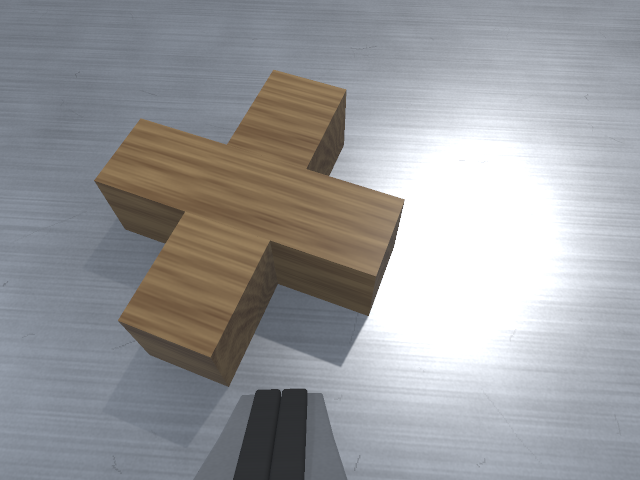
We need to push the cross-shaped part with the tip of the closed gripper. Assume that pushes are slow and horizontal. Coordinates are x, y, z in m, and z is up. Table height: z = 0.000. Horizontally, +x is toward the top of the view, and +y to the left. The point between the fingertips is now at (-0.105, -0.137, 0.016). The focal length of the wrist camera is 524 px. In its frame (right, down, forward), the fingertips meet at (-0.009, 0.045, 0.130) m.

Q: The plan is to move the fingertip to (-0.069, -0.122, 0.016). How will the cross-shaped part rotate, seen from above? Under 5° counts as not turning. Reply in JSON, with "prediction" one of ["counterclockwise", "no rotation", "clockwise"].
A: {"prediction": "clockwise"}
